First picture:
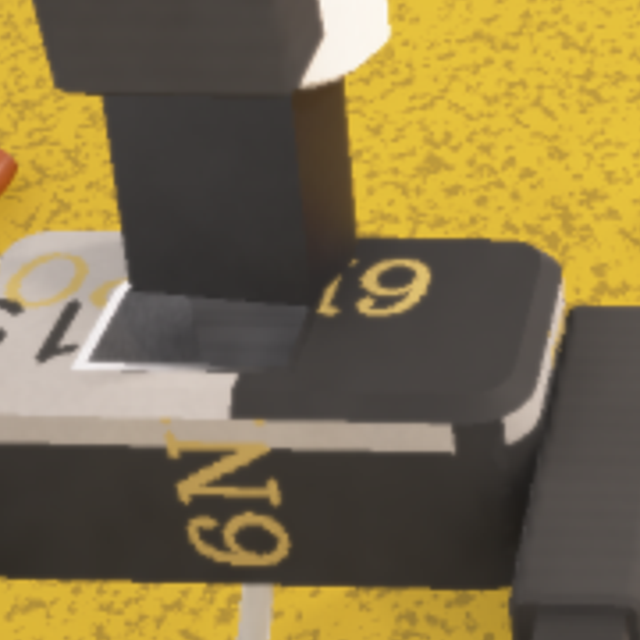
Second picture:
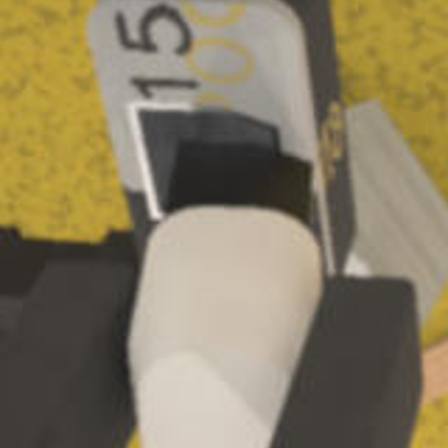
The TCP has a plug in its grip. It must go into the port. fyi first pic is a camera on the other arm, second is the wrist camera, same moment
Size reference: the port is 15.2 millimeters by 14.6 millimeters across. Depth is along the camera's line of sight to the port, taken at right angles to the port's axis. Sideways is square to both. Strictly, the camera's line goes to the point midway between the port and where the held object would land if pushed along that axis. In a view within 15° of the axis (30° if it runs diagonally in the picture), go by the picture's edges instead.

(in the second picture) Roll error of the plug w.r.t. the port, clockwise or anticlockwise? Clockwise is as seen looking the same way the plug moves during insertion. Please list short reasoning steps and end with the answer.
Across its tip, its midline runs from (180, 190) to (313, 196)
Matched to the port, that would run from (181, 196) to (312, 189)
So it's rolled about 7° clockwise
=> clockwise
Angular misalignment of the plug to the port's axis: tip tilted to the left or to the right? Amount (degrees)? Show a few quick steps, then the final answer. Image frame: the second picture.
Tip at (247, 193)
30 mm back along its center line: (225, 365)
If it were straight, that would be at (172, 363)
The difference has a component of 48.9 px to the right
At about 10.3 px/mm, that's 48.9 / 10.3 = 4.7 mm
Its rear end leans asin(4.7 / 30) = 9° that way, so its tip points to the left
=> 9° left
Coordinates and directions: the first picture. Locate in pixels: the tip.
(261, 260)
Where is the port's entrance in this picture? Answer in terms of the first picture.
(214, 305)
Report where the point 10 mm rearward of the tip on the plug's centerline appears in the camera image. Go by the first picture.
(247, 138)
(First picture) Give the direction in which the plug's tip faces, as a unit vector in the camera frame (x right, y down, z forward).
[-0.02, 0.90, 0.44]
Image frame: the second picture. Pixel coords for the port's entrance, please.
(212, 164)
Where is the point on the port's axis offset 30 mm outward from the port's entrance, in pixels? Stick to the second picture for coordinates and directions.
(132, 331)
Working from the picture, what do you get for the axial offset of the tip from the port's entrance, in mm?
1.4
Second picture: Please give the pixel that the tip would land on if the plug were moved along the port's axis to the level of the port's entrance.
(250, 186)
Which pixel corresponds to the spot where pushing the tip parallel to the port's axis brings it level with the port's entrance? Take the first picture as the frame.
(264, 275)
